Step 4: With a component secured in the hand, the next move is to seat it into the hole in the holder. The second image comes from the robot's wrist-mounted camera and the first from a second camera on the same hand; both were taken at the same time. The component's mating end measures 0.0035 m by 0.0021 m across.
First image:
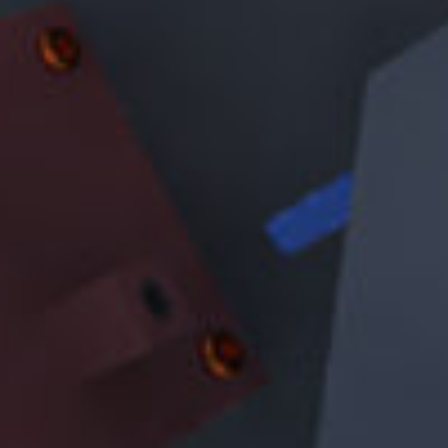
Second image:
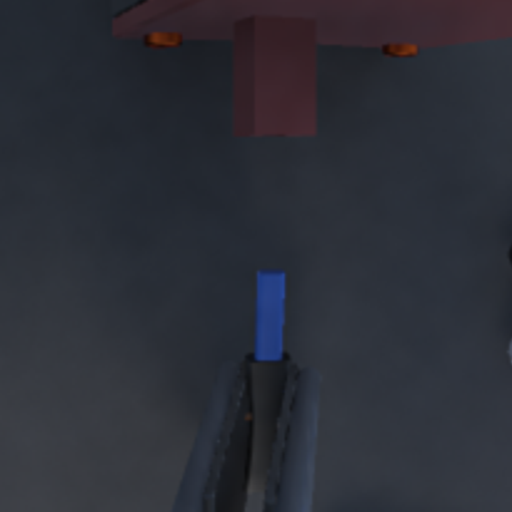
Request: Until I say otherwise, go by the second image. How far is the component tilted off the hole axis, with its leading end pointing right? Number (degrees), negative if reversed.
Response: +3
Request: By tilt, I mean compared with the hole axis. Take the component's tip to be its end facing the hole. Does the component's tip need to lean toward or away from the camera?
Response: It needs to lean away from the camera.
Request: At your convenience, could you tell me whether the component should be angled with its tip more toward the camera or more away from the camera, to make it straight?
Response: Away
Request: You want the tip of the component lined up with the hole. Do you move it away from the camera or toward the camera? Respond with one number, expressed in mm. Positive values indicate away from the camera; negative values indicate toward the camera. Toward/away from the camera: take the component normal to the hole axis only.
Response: -1
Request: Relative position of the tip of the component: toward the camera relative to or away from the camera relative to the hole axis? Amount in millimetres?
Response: Away, 1 mm
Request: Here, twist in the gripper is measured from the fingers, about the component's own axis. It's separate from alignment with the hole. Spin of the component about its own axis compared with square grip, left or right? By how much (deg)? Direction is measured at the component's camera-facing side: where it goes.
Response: Can't tell exactly from this view: somewhere between 2 deg left and 35 deg right. A closer look or another angle would help.
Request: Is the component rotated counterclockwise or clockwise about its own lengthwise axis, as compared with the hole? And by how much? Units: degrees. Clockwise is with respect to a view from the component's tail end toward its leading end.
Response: Can't tell exactly from this view: somewhere between 11 deg clockwise and 25 deg counterclockwise. I'd look again from closer, or from another side.
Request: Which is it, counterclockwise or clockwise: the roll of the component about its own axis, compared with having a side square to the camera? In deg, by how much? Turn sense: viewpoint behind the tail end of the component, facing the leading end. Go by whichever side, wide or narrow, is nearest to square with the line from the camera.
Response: Can't tell exactly from this view: somewhere between 24 deg clockwise and 18 deg counterclockwise. I'd look again from closer, or from another side.
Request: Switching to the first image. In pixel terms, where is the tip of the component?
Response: (279, 237)
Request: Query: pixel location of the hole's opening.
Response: (155, 300)
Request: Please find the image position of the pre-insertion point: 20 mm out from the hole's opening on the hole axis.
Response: (293, 230)
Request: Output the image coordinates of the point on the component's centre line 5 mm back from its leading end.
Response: (322, 212)
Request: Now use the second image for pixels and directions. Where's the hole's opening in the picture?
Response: (274, 136)
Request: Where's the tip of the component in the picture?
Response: (271, 272)
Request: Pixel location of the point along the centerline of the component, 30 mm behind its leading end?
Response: (263, 472)
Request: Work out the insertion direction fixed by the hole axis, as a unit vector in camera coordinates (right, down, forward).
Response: [0.00, -0.95, -0.31]
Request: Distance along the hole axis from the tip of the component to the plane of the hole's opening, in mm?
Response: 17 mm
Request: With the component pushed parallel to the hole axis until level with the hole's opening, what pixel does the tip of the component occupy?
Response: (270, 136)
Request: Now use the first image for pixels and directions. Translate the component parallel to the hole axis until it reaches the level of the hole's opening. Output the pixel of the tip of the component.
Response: (163, 296)
